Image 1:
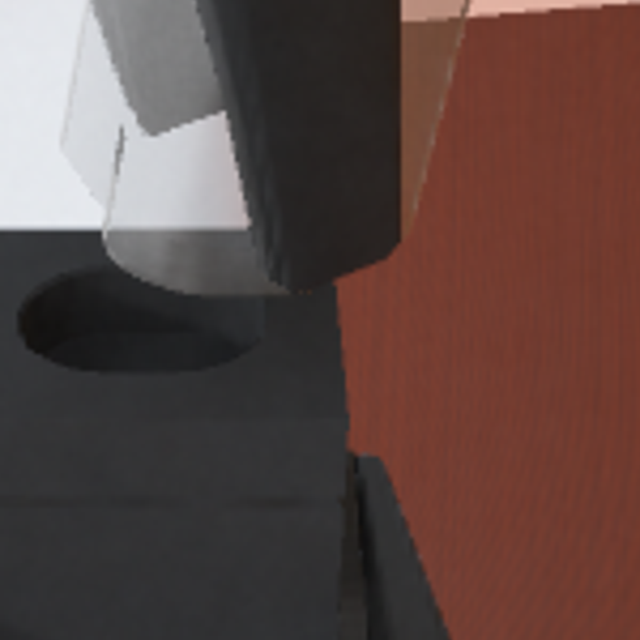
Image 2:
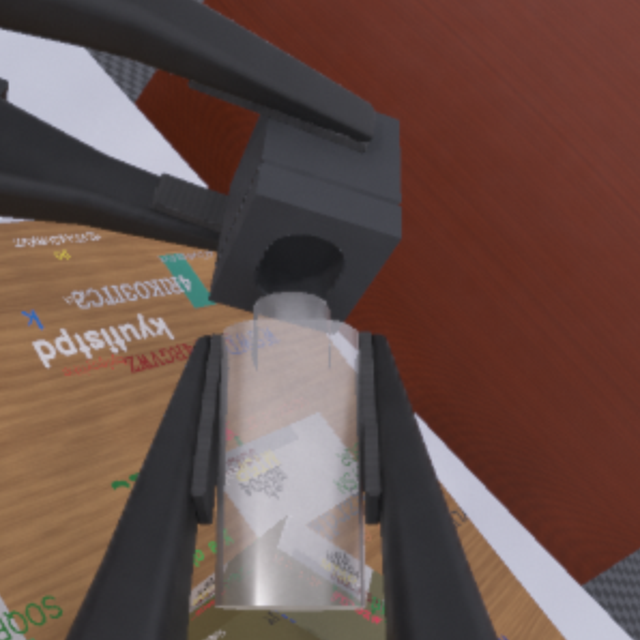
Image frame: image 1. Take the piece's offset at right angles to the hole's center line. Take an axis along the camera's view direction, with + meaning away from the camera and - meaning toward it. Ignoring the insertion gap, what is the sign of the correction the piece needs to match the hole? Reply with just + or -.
-
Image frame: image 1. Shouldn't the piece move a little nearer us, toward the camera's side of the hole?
Yes
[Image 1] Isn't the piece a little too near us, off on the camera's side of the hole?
No
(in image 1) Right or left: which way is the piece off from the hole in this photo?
It's off to the right.
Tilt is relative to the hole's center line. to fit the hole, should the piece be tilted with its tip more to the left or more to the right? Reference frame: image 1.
right
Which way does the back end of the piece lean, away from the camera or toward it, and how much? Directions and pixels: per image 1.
Away from the camera, 7.9 degrees.
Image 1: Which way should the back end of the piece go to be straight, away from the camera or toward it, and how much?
Toward the camera, 7.9 degrees.
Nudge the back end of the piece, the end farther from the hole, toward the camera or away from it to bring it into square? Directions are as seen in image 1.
Toward the camera
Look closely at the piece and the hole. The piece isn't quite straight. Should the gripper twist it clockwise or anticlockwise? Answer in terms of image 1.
clockwise
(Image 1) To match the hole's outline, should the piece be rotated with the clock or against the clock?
with
